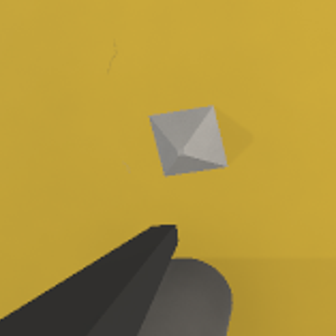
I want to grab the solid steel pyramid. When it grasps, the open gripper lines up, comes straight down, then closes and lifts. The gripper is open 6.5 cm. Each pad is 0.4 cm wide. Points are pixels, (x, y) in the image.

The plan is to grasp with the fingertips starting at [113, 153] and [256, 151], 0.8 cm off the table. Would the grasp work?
No.
